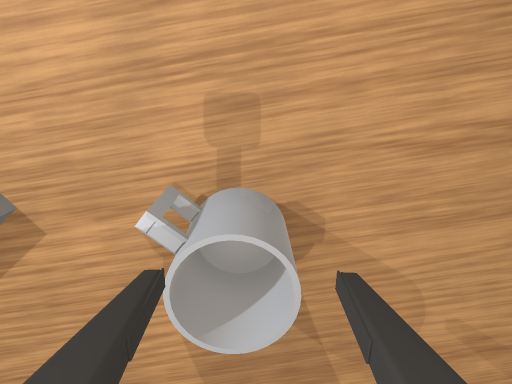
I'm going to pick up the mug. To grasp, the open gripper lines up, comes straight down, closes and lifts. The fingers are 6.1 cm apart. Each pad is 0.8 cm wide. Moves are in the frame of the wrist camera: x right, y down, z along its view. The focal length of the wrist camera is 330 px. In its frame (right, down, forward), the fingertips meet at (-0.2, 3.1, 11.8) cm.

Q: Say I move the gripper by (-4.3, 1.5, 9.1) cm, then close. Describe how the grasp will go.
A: It's held firmly, and lifts cleanly.
